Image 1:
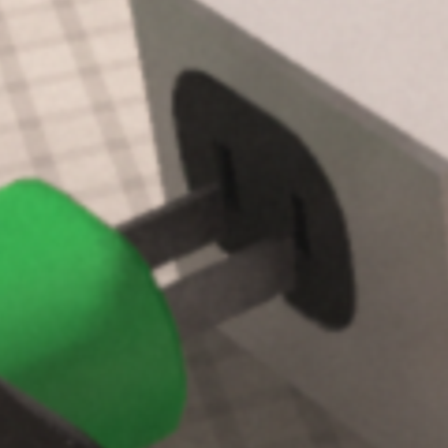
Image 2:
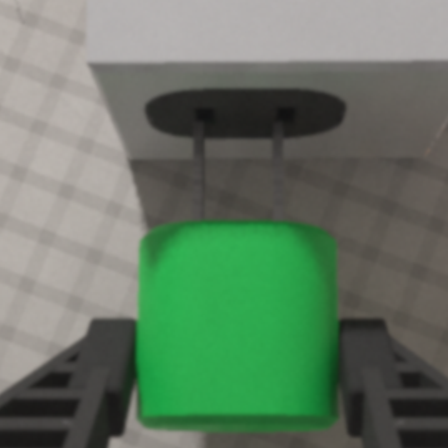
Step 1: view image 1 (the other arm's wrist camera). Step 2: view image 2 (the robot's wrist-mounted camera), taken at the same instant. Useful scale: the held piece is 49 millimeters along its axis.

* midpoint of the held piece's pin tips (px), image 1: (258, 232)
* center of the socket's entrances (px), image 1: (262, 200)
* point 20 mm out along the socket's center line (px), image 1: (97, 281)
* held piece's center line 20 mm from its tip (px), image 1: (93, 307)
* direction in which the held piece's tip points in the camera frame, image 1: [0.74, -0.39, 0.55]
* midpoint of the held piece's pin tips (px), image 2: (238, 126)
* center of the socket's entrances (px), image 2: (245, 115)
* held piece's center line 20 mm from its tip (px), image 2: (238, 246)
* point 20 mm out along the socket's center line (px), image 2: (246, 240)
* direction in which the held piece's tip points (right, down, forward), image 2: [0.00, -0.99, 0.15]
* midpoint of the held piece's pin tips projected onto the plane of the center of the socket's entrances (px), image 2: (238, 124)
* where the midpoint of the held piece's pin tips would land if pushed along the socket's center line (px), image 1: (260, 231)

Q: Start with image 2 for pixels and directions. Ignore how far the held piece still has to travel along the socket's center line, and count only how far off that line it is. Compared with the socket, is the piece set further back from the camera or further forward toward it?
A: Further back

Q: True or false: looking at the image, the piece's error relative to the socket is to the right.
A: False

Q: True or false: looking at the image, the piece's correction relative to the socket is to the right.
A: True

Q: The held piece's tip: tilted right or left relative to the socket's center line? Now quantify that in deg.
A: 1° right

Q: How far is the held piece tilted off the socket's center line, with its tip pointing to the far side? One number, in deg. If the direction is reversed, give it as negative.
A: +2

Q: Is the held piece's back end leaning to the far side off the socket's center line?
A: no

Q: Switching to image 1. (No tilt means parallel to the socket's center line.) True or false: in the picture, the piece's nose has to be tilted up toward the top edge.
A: True

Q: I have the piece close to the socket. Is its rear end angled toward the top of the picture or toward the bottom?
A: Top
